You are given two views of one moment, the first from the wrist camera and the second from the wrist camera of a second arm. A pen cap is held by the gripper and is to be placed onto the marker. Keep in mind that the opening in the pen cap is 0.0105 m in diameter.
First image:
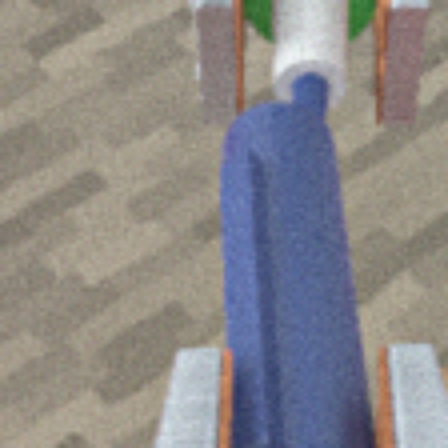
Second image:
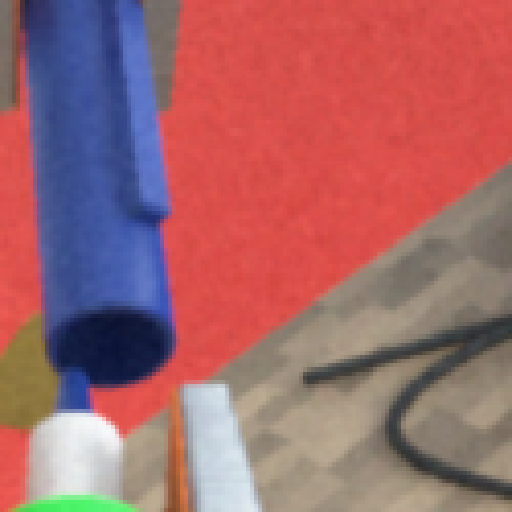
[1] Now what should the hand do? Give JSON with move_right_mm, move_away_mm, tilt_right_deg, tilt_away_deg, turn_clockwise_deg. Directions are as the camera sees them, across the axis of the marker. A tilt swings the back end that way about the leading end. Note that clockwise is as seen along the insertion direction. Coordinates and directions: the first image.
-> {"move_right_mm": 3.6, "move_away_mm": 1.9, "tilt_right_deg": -4, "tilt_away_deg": 12, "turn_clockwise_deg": 0}
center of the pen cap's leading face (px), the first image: (278, 150)
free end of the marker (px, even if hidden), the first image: (310, 148)
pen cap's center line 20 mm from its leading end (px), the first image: (288, 260)
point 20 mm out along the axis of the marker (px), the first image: (310, 286)
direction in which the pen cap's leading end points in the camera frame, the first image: [-0.04, -0.73, 0.68]
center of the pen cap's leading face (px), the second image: (111, 349)
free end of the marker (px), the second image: (73, 380)
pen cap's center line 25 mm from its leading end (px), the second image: (91, 164)
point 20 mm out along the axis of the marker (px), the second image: (73, 259)
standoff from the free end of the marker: 2.3 mm
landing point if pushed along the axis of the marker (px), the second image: (111, 364)
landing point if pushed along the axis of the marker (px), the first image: (278, 135)
